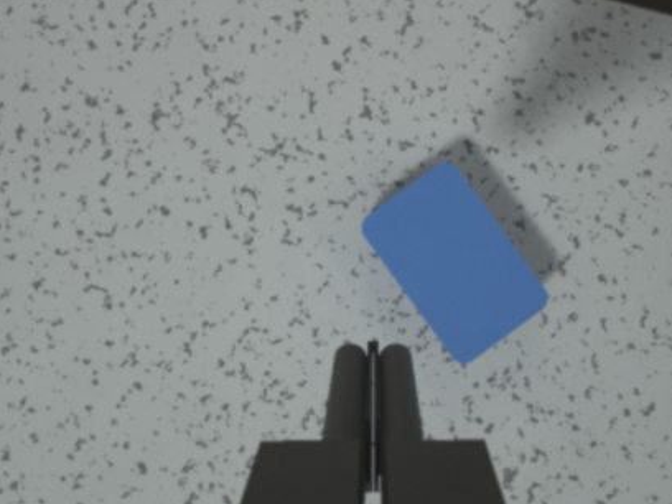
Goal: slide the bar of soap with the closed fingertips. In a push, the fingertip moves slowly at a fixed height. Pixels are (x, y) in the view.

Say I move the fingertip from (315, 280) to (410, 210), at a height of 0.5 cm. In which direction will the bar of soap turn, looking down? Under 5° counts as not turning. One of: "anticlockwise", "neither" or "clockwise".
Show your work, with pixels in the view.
In the view, it goes mostly right.
The center of mass is at (451, 260).
The push's line passes above the center of mass.
Pushing right, above the center of mass, turns it clockwise.
Answer: clockwise
